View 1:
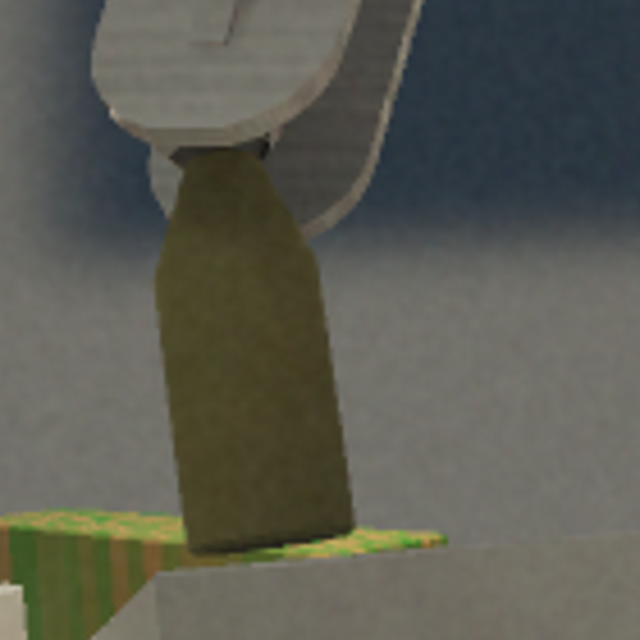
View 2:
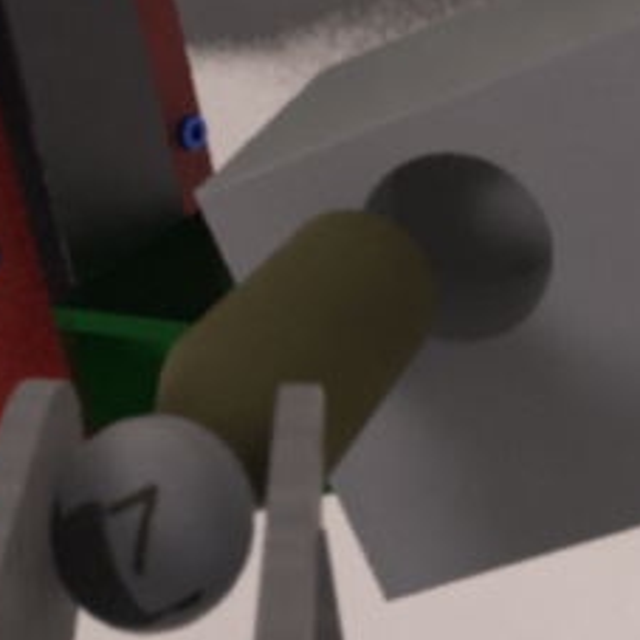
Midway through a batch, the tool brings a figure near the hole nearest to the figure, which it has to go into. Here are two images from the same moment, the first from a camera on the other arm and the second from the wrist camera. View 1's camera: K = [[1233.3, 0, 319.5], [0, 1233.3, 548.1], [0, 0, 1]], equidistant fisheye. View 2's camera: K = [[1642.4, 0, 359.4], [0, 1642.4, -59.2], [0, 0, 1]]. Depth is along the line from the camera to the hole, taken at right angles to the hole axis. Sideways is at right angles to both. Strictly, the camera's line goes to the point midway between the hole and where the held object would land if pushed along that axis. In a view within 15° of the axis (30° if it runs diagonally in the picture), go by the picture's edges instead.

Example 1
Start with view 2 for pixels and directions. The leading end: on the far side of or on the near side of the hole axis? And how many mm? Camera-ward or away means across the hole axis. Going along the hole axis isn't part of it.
5.7 mm to the far side
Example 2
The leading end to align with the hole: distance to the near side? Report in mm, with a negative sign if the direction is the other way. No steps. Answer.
+5.7
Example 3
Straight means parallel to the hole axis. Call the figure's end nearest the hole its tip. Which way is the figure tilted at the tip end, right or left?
Right
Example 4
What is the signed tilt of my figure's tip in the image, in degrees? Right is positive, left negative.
5°
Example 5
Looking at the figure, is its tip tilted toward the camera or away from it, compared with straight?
toward
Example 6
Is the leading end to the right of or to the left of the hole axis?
left
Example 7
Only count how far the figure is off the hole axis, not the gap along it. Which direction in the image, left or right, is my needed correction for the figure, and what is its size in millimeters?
Right, 4.7 mm
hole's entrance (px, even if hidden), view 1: (258,591)
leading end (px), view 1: (272,545)
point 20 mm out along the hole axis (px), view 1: (231,358)
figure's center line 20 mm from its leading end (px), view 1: (238,292)
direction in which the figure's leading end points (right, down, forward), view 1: [0.14, 0.99, -0.04]
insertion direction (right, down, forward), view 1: [0.12, 0.98, -0.13]
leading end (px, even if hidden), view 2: (359,288)
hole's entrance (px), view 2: (453,248)
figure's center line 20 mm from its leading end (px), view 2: (260,400)
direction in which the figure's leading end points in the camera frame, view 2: [0.33, -0.17, 0.93]
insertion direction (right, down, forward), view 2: [0.24, -0.18, 0.95]
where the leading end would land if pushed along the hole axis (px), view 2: (367,275)
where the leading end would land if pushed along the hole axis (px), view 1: (276,579)
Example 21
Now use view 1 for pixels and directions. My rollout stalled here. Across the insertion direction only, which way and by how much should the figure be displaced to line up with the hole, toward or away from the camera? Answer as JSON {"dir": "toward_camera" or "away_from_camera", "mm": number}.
{"dir": "away_from_camera", "mm": 7.3}
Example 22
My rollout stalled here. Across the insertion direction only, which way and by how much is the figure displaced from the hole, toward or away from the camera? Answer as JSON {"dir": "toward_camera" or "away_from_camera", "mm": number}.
{"dir": "toward_camera", "mm": 7.3}
